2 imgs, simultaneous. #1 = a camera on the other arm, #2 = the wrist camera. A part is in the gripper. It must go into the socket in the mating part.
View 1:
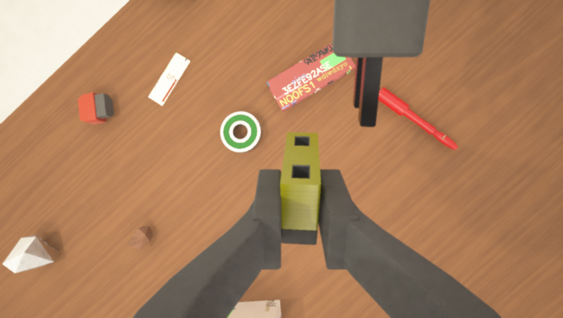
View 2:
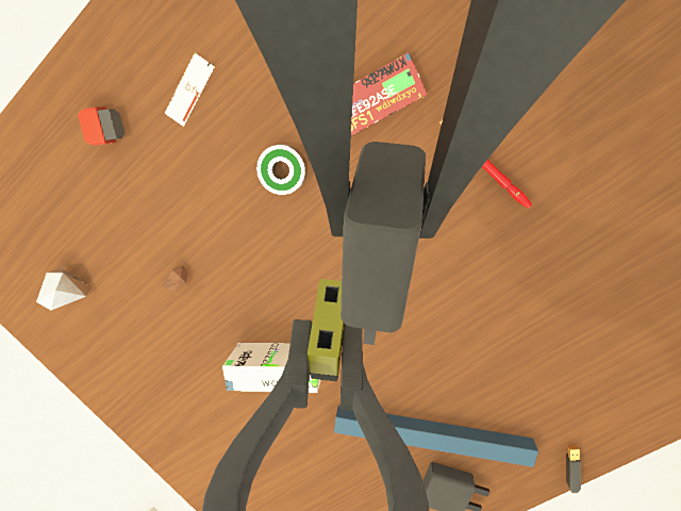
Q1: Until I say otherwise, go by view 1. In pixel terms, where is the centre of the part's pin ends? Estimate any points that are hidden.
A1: (362, 114)
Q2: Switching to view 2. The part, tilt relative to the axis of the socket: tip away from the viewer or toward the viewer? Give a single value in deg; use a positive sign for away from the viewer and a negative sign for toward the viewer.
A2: -8.6
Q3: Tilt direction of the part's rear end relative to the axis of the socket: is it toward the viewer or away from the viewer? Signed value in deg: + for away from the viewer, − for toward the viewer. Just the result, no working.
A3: +8.6
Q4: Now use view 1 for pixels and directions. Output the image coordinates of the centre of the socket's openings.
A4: (301, 154)
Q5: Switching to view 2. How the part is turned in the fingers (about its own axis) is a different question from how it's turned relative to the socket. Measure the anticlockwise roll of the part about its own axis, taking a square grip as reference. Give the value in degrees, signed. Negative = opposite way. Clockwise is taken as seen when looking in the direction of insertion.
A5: -9.5
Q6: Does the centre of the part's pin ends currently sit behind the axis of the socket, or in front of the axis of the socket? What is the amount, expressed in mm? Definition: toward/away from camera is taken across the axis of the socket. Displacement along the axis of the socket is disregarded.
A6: In front, 8 mm
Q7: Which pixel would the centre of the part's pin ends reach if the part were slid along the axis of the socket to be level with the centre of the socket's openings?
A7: (369, 337)
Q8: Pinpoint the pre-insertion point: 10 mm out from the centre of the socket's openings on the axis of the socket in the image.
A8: (328, 303)
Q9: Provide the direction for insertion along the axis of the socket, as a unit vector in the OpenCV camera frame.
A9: [-0.02, 0.60, 0.80]
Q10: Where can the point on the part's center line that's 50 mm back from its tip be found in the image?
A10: (385, 209)
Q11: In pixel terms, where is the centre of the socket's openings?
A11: (328, 315)
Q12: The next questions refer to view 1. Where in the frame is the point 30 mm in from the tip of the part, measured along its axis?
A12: (372, 4)
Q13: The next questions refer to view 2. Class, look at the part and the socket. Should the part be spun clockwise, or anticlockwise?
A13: anticlockwise
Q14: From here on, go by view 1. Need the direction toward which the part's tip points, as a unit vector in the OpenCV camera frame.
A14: [0.01, 0.93, 0.38]
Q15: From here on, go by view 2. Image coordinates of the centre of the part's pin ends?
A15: (373, 314)
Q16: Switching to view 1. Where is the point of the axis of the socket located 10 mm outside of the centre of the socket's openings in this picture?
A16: (302, 129)
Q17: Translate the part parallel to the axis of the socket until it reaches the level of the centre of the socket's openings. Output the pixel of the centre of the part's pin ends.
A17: (355, 168)
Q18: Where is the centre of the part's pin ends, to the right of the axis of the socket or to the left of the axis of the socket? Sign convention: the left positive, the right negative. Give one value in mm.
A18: -19
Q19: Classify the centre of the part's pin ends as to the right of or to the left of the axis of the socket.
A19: Right
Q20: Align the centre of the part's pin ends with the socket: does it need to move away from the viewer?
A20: Yes
